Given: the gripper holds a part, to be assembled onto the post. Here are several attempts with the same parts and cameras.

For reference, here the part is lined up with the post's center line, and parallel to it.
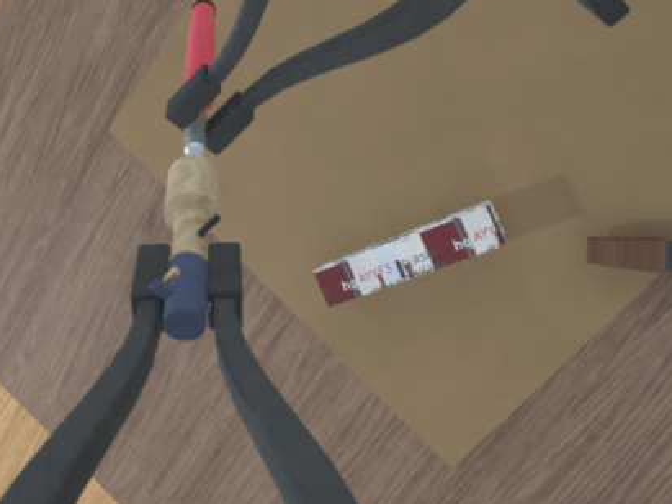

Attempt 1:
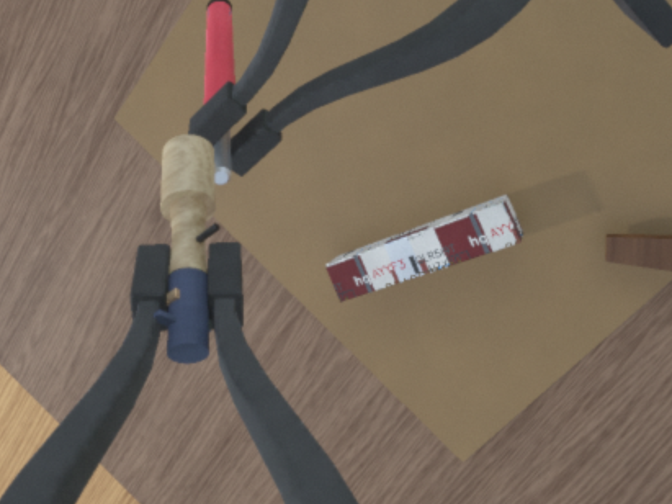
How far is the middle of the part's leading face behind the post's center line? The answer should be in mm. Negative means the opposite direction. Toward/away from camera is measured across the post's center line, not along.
-7.8
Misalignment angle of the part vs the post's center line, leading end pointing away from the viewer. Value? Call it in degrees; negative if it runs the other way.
-13.9
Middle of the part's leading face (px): (188, 152)
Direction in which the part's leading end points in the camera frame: [-0.06, -0.72, 0.69]
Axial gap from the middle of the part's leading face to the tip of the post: 1.5 mm

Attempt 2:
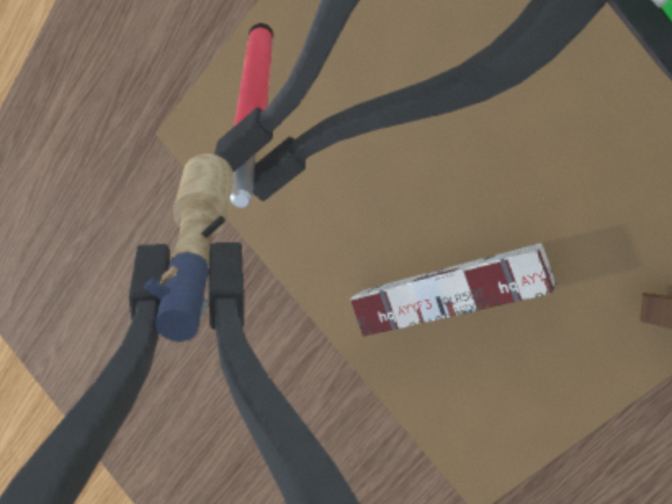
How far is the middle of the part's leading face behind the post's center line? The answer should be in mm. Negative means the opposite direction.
-5.9
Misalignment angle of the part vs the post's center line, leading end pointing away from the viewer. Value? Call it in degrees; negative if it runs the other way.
0.0
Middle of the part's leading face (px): (208, 174)
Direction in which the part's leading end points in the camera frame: [0.06, -0.50, 0.86]
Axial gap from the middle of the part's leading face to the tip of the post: 0.1 mm

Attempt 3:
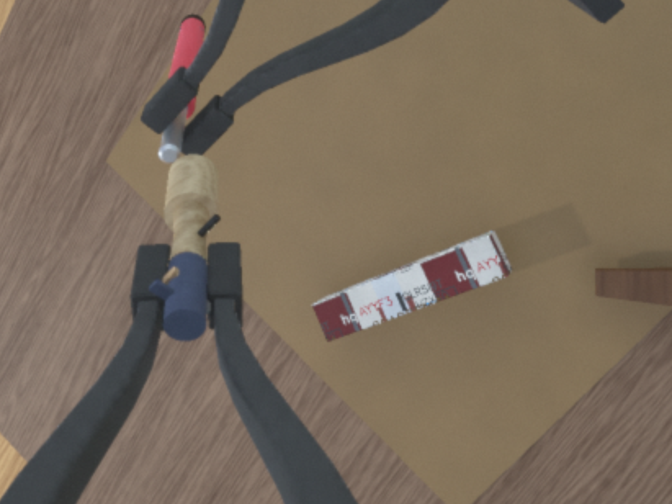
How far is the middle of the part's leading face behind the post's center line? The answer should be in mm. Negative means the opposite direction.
2.5
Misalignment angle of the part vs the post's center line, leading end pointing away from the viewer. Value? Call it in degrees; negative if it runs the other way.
-3.5
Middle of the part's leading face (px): (193, 175)
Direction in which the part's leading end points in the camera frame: [-0.04, -0.50, 0.87]
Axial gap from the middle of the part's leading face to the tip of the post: 3.4 mm

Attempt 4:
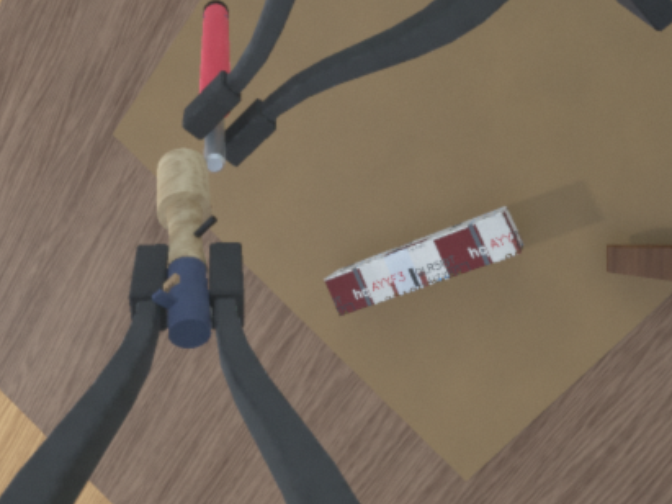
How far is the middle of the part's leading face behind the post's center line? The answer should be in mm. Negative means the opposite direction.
0.9
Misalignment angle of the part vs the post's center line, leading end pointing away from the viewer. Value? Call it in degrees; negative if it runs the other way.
-4.5
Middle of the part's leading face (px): (182, 168)
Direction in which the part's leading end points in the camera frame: [-0.10, -0.56, 0.82]
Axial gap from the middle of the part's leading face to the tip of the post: 0.7 mm

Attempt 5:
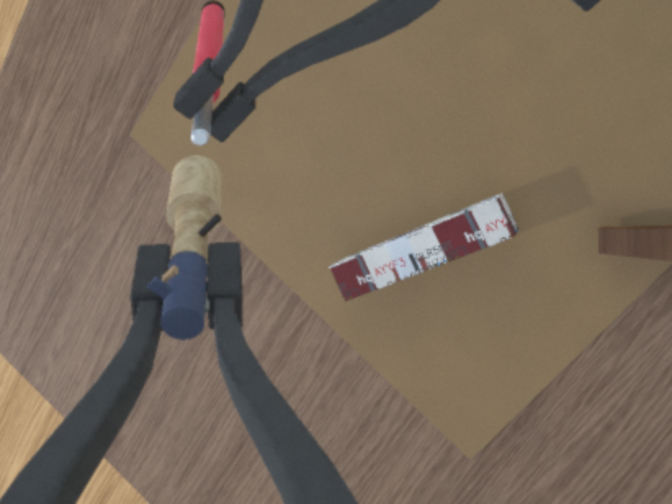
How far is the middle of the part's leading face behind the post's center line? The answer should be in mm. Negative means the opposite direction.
-2.6
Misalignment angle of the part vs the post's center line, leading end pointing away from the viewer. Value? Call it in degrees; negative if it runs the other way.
0.0
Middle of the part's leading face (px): (197, 176)
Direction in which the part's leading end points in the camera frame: [-0.01, -0.48, 0.88]
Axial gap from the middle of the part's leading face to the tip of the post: 24.3 mm

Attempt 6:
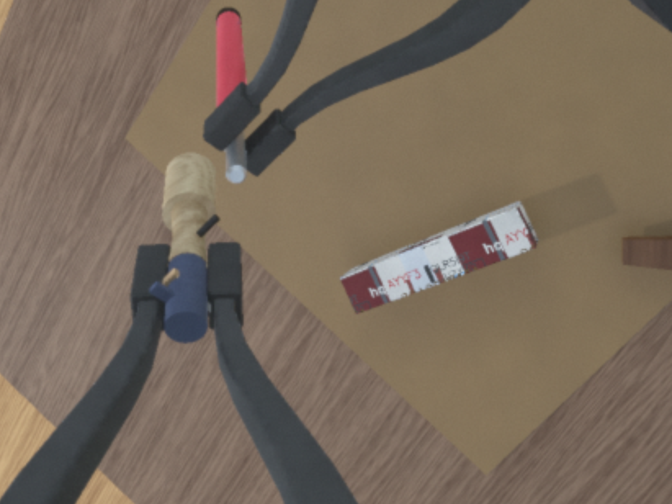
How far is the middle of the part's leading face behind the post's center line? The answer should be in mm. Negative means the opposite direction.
-1.3
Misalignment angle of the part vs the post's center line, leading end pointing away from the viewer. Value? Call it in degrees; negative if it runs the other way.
-0.8
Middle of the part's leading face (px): (191, 173)
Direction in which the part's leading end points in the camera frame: [-0.05, -0.51, 0.86]
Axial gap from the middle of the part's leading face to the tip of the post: 1.0 mm

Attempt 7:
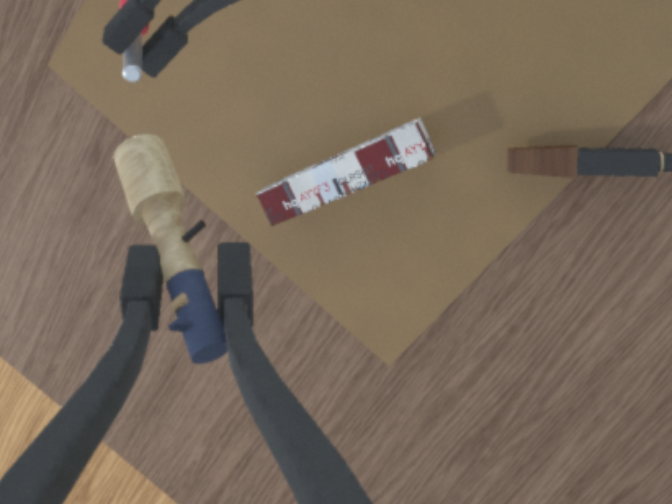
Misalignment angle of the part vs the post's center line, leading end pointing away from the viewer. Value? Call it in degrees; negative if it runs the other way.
-14.1
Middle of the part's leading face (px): (139, 151)
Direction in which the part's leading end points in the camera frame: [-0.35, -0.73, 0.58]
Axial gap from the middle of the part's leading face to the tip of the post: 35.4 mm
